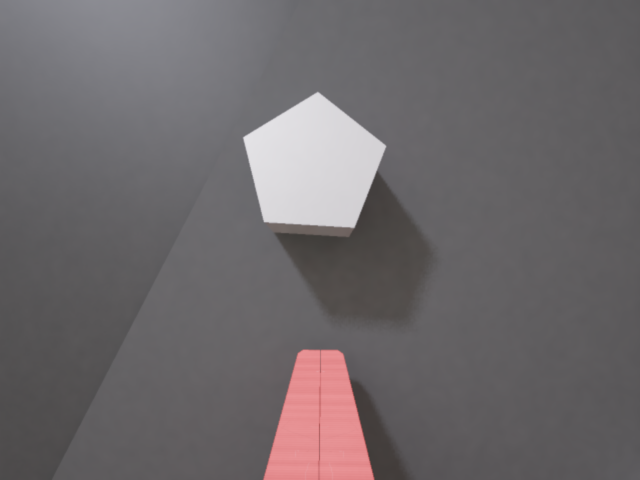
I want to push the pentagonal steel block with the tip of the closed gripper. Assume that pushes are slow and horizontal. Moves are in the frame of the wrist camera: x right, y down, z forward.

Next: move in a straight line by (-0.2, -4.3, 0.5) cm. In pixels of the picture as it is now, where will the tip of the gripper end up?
(314, 198)

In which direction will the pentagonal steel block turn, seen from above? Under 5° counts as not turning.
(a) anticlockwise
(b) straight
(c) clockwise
b
